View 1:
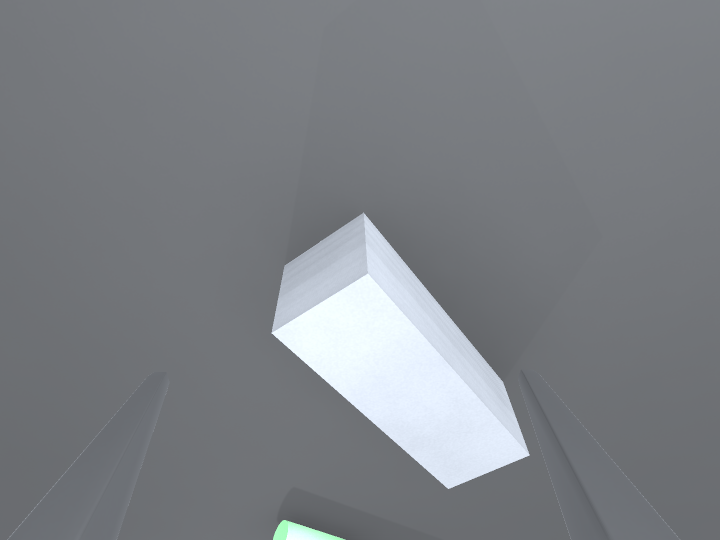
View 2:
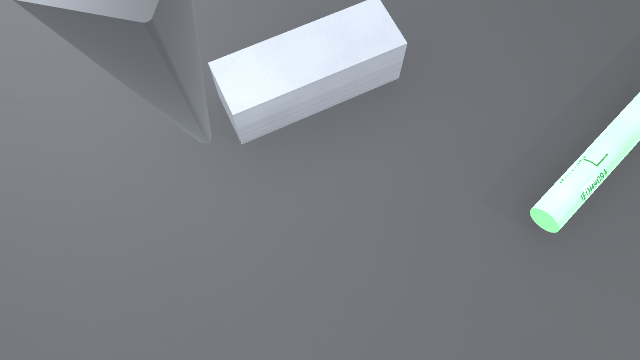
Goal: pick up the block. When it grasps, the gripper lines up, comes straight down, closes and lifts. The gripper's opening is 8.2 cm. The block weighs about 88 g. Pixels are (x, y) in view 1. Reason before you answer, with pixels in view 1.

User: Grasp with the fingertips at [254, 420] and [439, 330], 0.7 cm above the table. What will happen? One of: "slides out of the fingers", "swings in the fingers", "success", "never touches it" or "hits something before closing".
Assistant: Way in: a finger hits the block at [456, 388].
Answer: hits something before closing
